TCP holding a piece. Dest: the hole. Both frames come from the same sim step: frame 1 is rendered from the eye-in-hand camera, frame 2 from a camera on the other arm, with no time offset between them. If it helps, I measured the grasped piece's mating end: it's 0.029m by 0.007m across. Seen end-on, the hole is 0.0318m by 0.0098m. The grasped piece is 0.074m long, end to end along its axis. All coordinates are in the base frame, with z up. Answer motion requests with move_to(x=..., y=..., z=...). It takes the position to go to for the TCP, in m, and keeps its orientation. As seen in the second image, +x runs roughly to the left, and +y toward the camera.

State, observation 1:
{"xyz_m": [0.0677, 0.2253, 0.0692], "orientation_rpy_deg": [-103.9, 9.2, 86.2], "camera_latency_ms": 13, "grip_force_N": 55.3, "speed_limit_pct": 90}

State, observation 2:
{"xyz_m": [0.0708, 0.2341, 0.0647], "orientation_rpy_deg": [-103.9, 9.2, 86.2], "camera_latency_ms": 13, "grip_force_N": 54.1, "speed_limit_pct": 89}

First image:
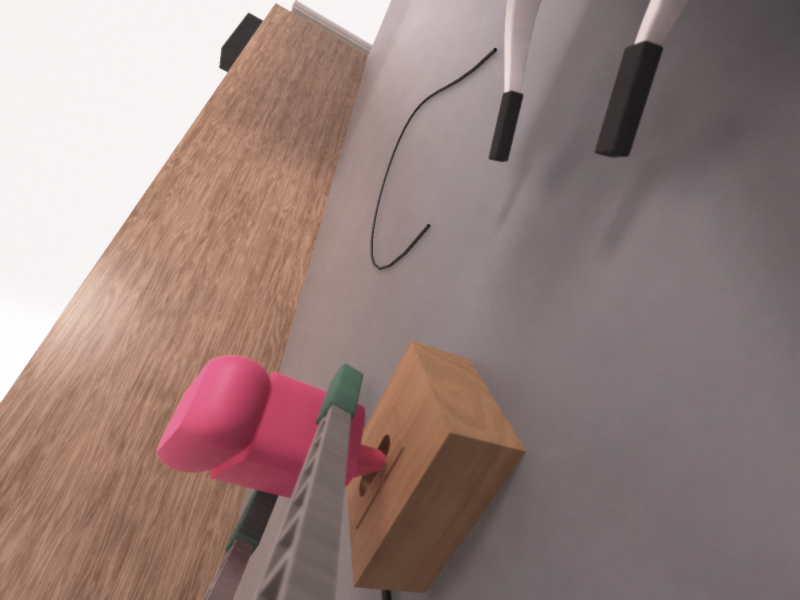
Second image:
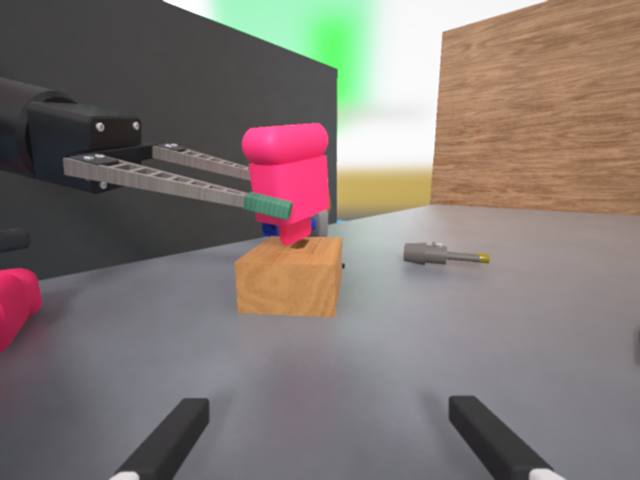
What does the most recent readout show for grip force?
54.1 N

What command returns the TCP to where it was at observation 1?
move_to(x=0.0677, y=0.2253, z=0.0692)
